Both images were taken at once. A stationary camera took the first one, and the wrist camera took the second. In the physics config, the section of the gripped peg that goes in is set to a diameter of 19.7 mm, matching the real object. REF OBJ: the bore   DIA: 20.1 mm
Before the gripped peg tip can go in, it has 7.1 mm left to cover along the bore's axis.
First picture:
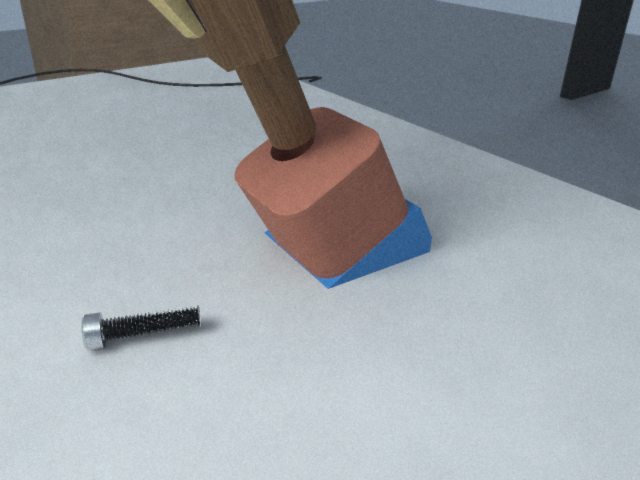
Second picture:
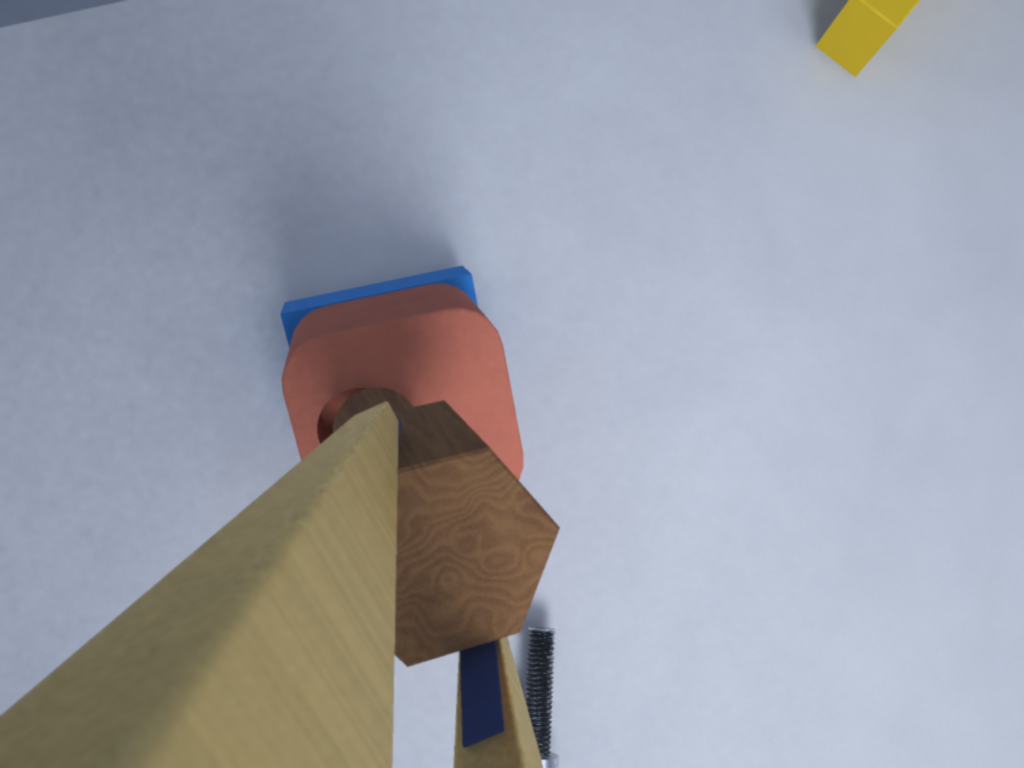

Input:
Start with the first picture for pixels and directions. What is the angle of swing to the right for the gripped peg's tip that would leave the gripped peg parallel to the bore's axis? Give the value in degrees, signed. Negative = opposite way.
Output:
+4

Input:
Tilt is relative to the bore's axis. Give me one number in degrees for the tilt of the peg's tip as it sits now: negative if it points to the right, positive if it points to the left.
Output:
+4°

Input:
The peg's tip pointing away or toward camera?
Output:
away

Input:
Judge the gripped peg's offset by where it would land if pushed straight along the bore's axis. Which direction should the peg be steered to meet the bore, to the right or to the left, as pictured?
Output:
It should be steered to the left.

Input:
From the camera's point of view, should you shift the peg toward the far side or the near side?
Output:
The far side

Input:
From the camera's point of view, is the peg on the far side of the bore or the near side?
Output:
The near side
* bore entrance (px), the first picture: (292, 144)
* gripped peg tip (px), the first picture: (292, 132)
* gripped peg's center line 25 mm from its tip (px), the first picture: (270, 82)
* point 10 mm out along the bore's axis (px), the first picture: (282, 125)
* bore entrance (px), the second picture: (360, 428)
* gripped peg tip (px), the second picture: (376, 429)
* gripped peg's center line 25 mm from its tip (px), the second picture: (394, 461)
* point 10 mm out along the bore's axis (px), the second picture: (361, 442)
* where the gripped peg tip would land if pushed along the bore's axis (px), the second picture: (375, 419)
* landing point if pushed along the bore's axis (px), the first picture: (299, 145)

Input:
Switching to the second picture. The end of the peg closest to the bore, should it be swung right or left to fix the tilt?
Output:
It should be swung right.
